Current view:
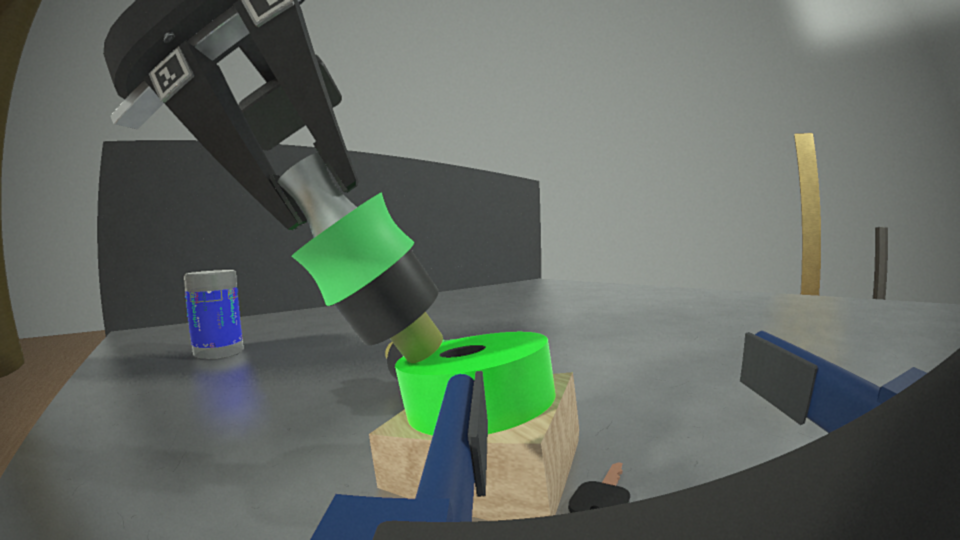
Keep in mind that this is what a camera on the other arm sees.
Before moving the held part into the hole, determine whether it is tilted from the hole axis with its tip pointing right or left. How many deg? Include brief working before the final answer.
Tip at (425, 348)
50 mm back along its center line: (358, 256)
If it were straight, that would be at (405, 237)
The difference has a component of 46.5 px left
At about 2.33 px/mm, that's 46.5 / 2.33 = 20.0 mm
Its back end leans asin(20.0 / 50) = 24° that way, so its tip points right
Final answer: 24° right
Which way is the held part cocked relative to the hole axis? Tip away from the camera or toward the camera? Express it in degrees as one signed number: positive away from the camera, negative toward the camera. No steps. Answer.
15
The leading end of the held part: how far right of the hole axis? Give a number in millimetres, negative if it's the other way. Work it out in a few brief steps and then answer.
Tip at (425, 348), hole at (462, 351)
Gap along the axis ≈ 4.4 mm
Pushed straight in, it lands at (427, 358)
Its miss has a component of 35.9 px left
Scale that way ≈ 2.24 px/mm
Offset = 35.9 / 2.24 = 16.0 mm
Final answer: -16.0
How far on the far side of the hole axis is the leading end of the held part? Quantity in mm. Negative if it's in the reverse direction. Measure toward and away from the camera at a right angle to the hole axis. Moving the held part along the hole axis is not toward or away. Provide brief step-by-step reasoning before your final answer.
Tip at (425, 348), hole at (462, 351)
Gap along the axis ≈ 4.4 mm
Pushed straight in, it lands at (427, 358)
Its miss has a component of 0.7 px toward the camera
Scale that way ≈ 0.48 px/mm
Offset = 0.7 / 0.48 = 1.5 mm
Final answer: -1.5
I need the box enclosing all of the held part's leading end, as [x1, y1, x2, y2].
[408, 335, 442, 363]
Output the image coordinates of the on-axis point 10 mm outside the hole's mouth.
(458, 329)
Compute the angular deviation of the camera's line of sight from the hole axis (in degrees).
78
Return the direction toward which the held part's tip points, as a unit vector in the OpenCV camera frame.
[0.51, 0.81, 0.30]
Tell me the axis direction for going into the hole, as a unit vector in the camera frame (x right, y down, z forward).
[0.17, 0.98, 0.02]
